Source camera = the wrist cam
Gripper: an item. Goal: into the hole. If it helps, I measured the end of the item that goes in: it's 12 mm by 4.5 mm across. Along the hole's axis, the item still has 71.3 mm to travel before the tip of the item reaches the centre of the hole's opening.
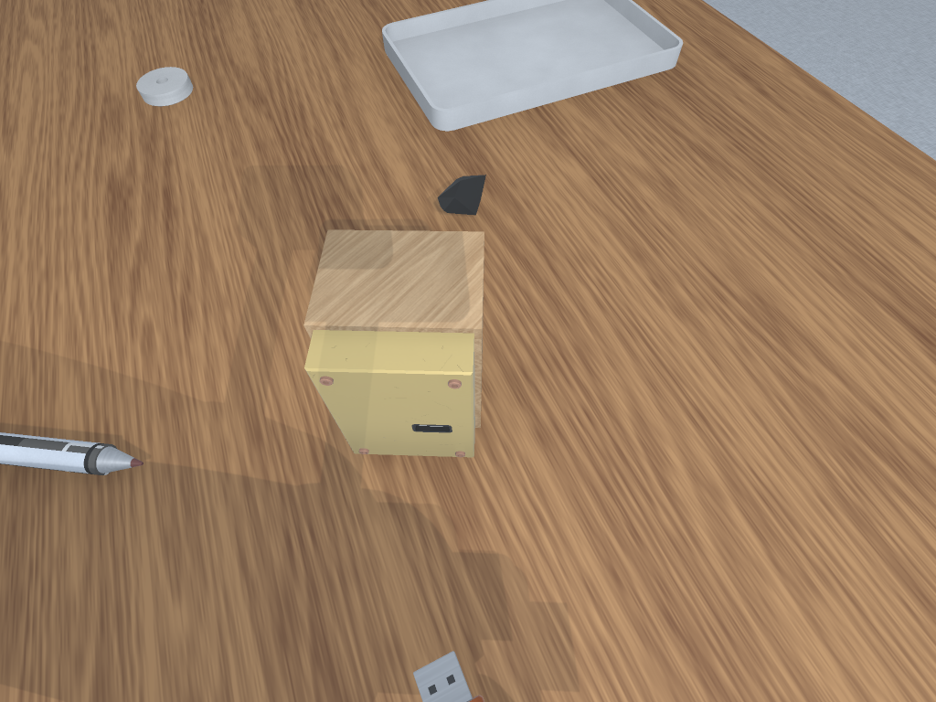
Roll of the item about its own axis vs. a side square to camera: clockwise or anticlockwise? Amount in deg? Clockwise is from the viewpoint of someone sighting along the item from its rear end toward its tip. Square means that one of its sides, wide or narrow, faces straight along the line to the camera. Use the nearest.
4° anticlockwise

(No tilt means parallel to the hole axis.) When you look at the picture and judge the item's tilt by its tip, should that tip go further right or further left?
The tip should go further right.

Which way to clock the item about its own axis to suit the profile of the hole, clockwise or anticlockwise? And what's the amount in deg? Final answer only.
0°

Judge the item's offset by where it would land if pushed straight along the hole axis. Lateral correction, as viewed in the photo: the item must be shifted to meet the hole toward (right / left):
Left

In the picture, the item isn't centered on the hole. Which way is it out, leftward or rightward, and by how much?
Rightward, 5.6 mm

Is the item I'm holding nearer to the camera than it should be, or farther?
It's nearer than it should be.

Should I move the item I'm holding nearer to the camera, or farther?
I should move it farther.

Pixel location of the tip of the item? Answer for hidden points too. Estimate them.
(433, 661)

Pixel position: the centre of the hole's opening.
(432, 428)

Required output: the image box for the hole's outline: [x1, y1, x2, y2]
[414, 425, 449, 431]

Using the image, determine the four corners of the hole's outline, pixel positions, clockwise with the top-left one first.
(414, 425), (449, 426), (449, 431), (415, 430)

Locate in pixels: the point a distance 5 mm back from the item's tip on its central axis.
(441, 681)

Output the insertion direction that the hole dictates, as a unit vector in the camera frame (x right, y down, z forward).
[0.04, -0.85, 0.53]

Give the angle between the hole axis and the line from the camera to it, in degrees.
67

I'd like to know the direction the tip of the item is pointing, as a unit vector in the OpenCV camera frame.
[-0.42, -0.77, 0.48]

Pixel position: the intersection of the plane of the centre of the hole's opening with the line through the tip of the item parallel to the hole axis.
(448, 419)
